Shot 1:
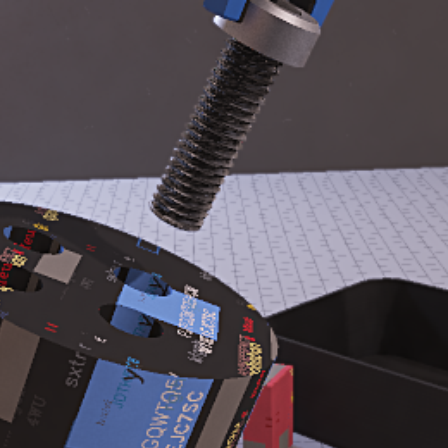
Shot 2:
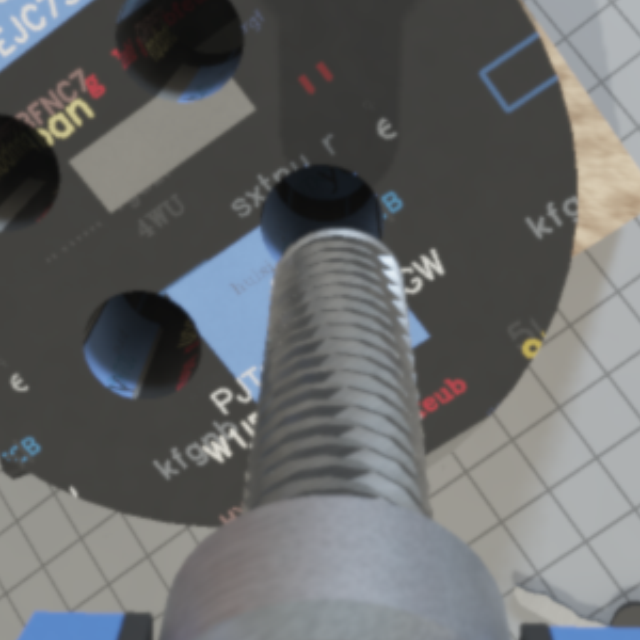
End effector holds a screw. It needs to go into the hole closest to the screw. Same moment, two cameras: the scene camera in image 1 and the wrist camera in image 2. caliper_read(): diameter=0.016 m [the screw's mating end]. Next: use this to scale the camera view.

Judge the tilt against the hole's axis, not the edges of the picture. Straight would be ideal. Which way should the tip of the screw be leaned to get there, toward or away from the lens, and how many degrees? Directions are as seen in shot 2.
Away from the lens, 6°
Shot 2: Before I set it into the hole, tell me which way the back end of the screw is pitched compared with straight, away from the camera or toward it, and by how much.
Away from the camera by 6°
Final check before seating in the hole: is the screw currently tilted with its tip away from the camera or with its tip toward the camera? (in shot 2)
It is tilted with its tip 6° toward the camera.
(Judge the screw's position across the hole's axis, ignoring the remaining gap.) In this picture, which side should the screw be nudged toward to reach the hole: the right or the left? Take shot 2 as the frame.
It should be nudged toward the left.
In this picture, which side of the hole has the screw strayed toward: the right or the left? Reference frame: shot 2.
It has strayed toward the right.
